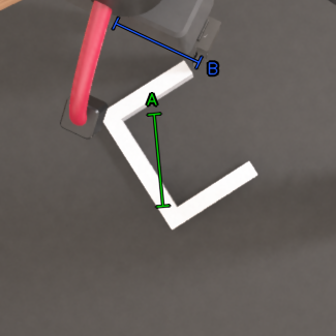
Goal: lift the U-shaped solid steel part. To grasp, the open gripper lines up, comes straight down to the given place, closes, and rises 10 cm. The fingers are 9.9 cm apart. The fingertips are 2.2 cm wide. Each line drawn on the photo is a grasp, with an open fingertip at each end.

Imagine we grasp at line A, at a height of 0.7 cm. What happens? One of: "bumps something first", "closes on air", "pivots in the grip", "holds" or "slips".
bumps something first
